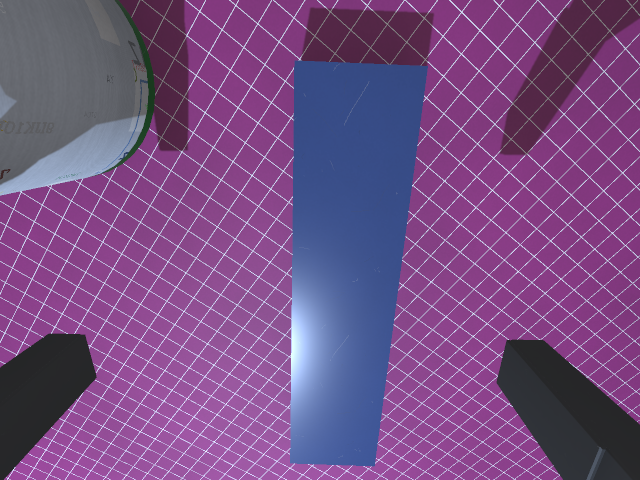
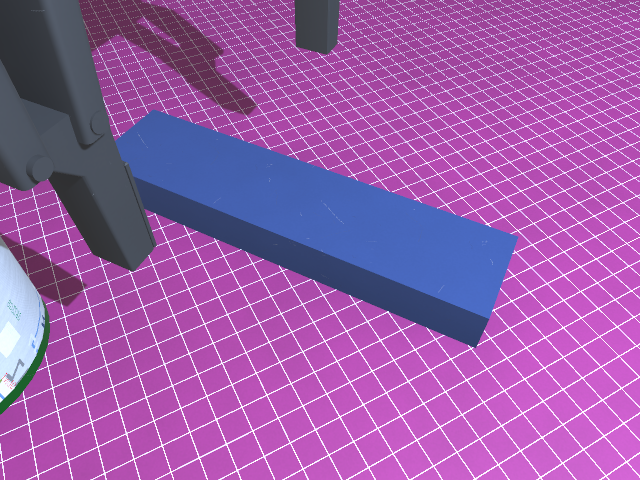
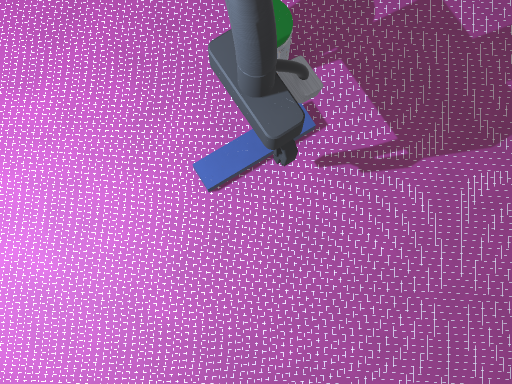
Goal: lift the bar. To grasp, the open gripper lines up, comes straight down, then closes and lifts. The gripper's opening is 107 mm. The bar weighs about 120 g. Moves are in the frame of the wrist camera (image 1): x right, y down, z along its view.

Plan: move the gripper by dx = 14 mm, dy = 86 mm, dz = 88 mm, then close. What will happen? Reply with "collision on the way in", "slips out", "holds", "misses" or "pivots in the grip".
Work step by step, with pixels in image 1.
Open fingertips: (234, 455) and (433, 458)
Their height above the table: 5 mm
Way in: clear.
Between the pads: nothing. They close 6 mm to the side of it.
Answer: misses

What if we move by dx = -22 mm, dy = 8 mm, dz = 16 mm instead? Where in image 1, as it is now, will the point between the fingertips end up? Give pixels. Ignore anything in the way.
(229, 363)

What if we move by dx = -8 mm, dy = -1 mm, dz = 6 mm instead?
(268, 346)

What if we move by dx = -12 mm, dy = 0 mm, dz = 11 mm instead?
(257, 345)

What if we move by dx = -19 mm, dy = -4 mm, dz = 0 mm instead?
(224, 342)

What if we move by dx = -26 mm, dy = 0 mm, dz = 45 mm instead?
(240, 317)

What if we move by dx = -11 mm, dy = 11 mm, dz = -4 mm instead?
(250, 410)
